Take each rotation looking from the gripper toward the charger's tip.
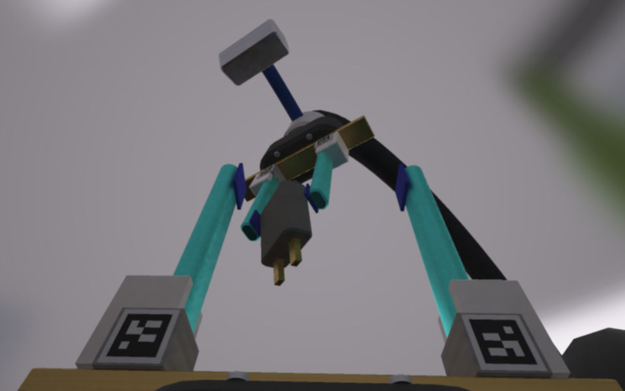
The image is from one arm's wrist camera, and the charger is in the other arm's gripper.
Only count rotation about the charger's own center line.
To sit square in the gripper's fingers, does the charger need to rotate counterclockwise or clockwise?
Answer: Counterclockwise
